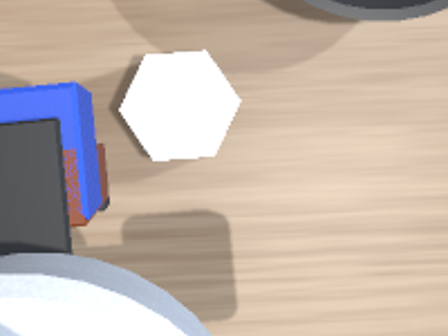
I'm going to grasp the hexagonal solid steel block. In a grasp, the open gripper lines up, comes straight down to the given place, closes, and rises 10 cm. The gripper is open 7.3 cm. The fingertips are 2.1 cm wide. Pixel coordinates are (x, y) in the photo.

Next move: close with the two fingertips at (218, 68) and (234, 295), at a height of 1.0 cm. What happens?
A finger hits the hexagonal solid steel block on the way in.
